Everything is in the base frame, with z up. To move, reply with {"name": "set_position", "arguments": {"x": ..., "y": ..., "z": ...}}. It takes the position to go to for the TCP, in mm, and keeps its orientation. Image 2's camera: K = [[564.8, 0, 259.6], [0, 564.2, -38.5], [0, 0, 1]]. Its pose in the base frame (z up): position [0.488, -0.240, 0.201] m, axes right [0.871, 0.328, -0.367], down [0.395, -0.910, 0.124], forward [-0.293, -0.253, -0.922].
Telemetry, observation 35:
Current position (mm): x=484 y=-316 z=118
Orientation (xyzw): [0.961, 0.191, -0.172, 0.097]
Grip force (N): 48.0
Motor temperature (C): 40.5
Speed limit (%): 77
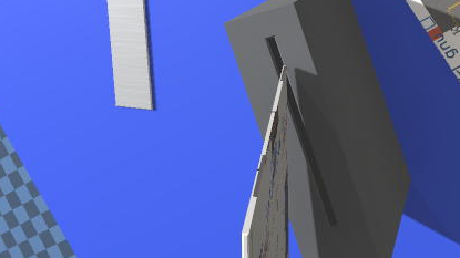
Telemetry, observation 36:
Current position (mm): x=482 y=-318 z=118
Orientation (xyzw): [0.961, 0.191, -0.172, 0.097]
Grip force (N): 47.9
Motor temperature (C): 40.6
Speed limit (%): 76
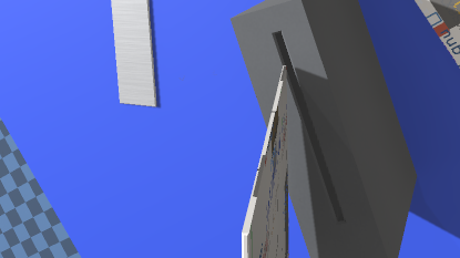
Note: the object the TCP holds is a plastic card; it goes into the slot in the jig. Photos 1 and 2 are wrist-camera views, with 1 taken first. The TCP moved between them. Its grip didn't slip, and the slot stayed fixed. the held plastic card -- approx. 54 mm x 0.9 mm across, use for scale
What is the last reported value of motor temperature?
40.6 C
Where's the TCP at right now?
x=482 y=-318 z=118
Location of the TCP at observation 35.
x=484 y=-316 z=118
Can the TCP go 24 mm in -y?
{"name": "set_position", "arguments": {"x": 482, "y": -342, "z": 118}}
